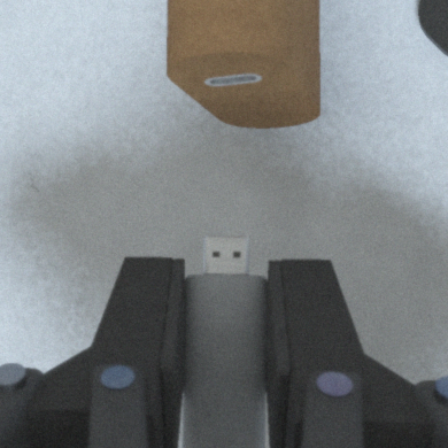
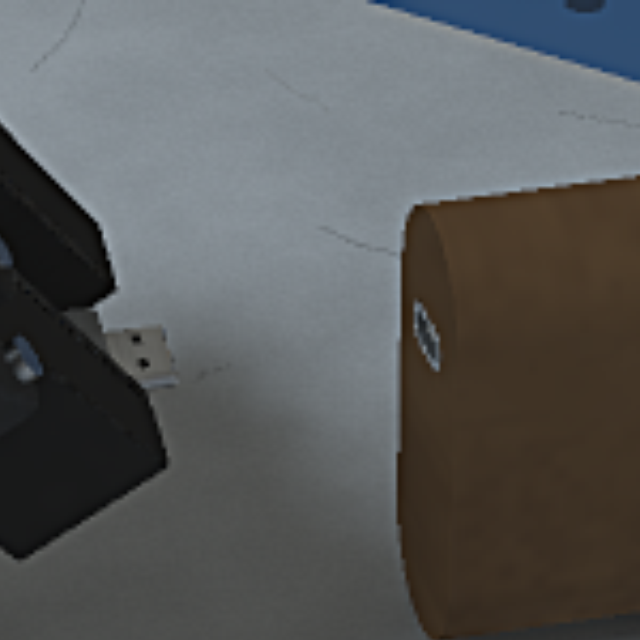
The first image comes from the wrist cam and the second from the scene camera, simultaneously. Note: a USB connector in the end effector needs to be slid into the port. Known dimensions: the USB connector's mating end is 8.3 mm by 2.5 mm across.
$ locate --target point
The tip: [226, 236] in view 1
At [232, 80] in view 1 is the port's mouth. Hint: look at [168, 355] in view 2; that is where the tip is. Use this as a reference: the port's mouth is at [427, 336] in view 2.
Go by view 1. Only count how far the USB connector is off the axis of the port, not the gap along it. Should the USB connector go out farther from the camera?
Yes

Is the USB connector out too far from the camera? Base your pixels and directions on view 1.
No
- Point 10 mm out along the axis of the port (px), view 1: [232, 133]
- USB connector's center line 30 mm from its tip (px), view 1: [224, 405]

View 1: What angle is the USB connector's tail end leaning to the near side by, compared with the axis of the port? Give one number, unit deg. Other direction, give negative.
0
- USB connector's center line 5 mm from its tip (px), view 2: [124, 361]
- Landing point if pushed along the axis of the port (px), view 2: [426, 320]

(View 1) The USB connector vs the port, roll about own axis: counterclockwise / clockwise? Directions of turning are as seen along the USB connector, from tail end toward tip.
Clockwise

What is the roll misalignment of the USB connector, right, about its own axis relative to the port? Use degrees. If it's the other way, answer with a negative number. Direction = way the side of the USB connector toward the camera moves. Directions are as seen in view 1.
17
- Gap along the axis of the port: 29.3 mm
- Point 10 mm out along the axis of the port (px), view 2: [340, 348]
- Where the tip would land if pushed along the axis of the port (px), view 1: [227, 77]
